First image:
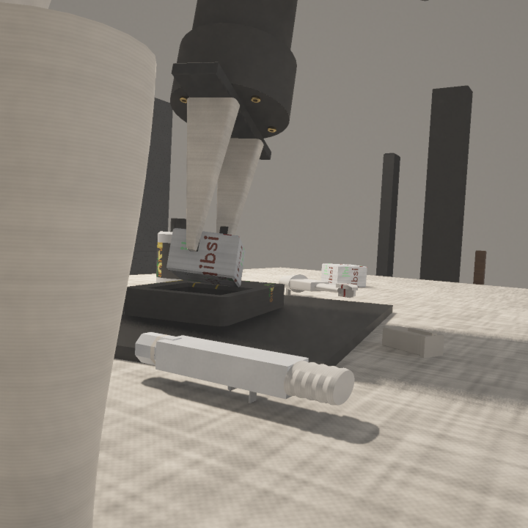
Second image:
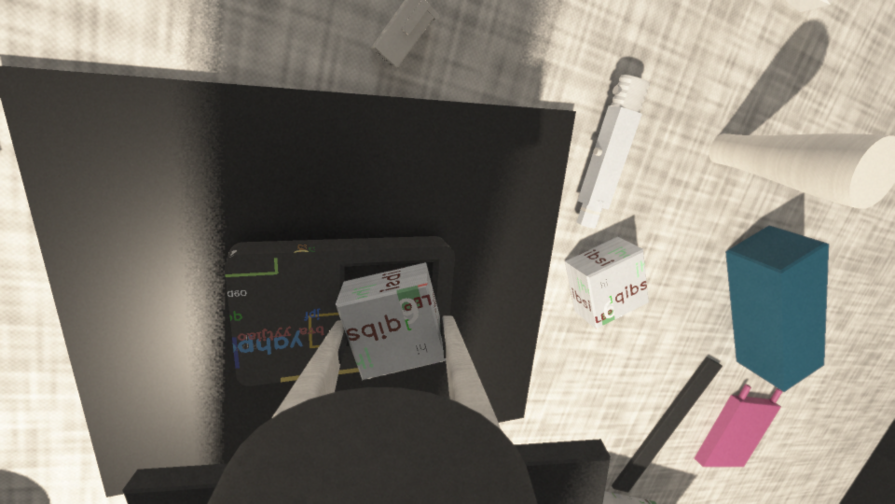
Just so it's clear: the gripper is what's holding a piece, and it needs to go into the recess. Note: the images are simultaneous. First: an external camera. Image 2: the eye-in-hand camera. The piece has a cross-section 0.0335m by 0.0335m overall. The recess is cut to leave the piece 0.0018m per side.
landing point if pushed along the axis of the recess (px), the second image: (393, 301)

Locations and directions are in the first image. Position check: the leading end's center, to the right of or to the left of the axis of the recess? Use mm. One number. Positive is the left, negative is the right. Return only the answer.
-1.3

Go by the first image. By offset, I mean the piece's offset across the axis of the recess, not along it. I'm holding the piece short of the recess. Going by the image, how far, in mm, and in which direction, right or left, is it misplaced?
1.3 mm, right
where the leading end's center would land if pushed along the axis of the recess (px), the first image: (204, 288)
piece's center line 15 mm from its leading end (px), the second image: (394, 325)

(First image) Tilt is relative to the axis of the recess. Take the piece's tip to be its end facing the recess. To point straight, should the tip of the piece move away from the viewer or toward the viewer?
away

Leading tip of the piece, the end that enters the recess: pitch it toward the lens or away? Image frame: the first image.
Away
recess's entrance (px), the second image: (390, 306)
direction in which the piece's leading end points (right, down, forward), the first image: [-0.14, 0.97, -0.18]
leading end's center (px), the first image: (205, 279)

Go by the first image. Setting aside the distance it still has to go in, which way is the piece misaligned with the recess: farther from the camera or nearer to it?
Nearer

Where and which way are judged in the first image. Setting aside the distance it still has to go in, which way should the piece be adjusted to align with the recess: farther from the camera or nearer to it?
Farther
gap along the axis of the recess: 5.1 mm
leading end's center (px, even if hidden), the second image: (395, 307)
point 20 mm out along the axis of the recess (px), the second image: (400, 330)
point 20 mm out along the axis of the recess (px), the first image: (204, 249)
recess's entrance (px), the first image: (202, 288)

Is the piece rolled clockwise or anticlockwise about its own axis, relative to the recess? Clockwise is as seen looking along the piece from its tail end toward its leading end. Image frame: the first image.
anticlockwise

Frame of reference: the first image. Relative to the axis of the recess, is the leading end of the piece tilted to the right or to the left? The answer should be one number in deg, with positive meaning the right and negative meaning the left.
-6

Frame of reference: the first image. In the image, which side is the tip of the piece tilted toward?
Left

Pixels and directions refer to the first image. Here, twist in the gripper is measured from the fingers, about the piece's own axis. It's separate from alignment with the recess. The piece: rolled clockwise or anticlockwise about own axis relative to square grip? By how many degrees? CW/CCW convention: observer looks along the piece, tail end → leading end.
12° anticlockwise

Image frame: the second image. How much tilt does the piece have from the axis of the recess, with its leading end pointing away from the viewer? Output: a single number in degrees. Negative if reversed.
6
